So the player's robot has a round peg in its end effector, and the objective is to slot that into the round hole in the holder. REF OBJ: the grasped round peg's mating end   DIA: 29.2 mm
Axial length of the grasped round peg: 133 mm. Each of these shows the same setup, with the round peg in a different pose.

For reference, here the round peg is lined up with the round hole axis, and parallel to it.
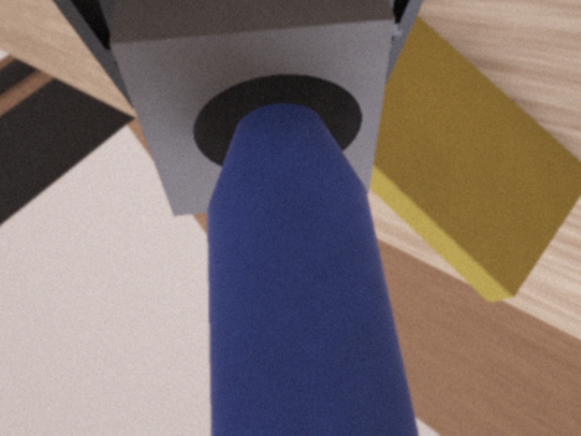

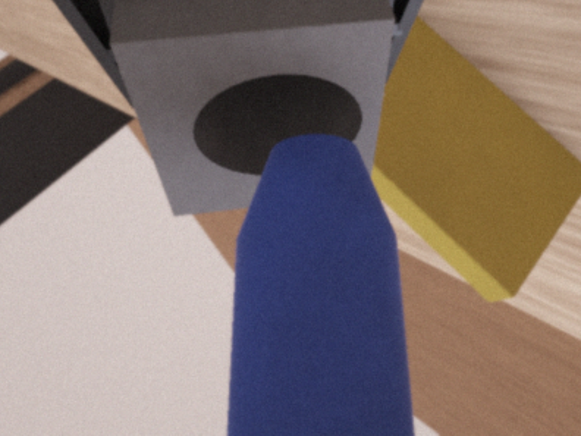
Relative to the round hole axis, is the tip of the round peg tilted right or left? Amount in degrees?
right, 7°
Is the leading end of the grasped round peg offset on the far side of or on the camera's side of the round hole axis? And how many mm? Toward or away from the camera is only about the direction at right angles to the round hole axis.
far side, 2 mm
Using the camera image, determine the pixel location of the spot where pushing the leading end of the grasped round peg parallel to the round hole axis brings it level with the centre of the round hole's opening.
x=311, y=130

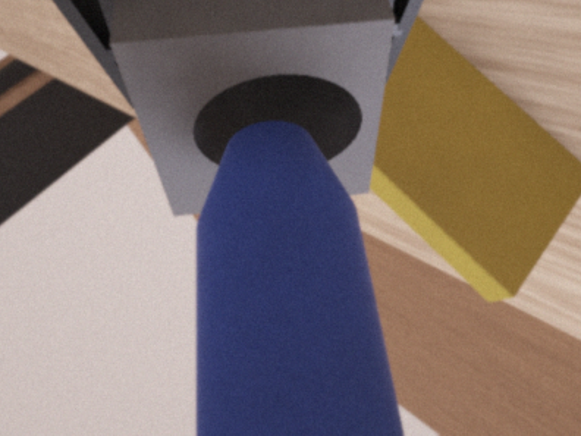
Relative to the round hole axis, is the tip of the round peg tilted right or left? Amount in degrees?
0°
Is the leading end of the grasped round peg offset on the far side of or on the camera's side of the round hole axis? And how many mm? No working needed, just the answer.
far side, 3 mm
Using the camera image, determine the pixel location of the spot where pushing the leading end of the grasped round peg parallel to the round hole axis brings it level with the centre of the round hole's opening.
x=268, y=138

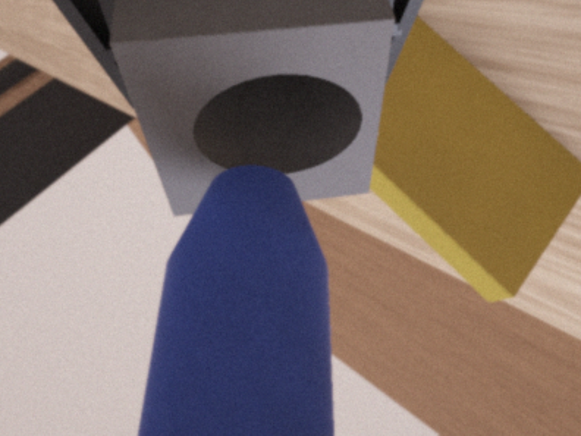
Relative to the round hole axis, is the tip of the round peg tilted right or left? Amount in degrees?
right, 6°
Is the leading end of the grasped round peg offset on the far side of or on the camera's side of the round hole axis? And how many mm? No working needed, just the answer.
far side, 9 mm
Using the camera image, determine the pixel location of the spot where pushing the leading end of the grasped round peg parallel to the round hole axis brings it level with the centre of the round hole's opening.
x=250, y=158

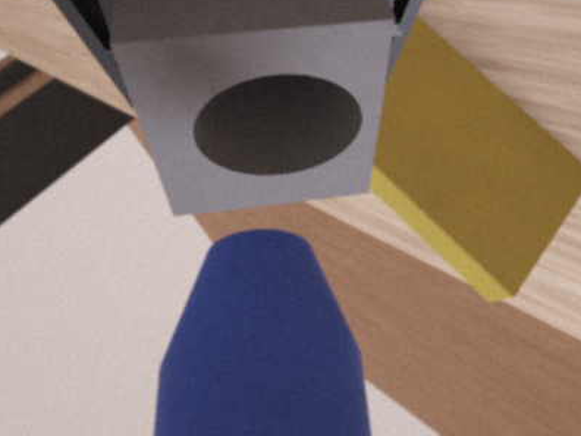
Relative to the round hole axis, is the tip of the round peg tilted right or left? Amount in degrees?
right, 3°
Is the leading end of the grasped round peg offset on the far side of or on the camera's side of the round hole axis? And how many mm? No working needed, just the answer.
camera's side, 4 mm
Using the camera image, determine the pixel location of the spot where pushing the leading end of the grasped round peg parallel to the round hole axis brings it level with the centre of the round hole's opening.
x=249, y=122

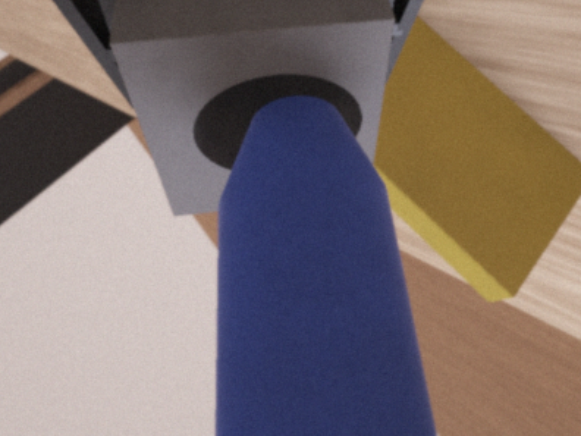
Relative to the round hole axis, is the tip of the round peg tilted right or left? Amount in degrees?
right, 2°
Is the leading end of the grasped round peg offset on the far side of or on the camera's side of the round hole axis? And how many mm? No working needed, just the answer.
camera's side, 5 mm
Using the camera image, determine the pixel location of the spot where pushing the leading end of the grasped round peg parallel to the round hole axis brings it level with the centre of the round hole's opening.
x=294, y=114

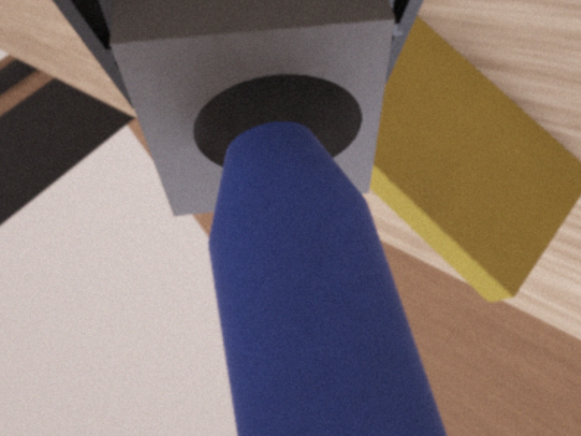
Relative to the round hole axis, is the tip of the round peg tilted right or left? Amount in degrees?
left, 7°
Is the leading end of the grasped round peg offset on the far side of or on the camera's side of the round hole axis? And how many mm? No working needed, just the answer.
0 mm
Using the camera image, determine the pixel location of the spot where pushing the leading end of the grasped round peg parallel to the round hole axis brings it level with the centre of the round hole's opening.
x=268, y=130

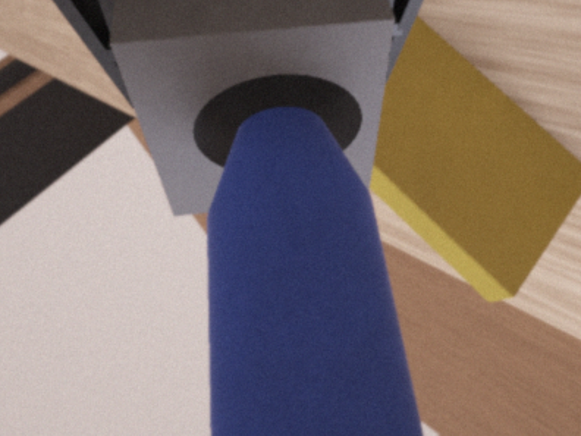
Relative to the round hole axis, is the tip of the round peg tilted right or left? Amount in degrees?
0°
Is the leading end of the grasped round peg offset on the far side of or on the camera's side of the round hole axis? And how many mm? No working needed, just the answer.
camera's side, 2 mm
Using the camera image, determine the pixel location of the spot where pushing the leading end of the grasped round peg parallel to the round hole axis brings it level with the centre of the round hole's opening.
x=280, y=123
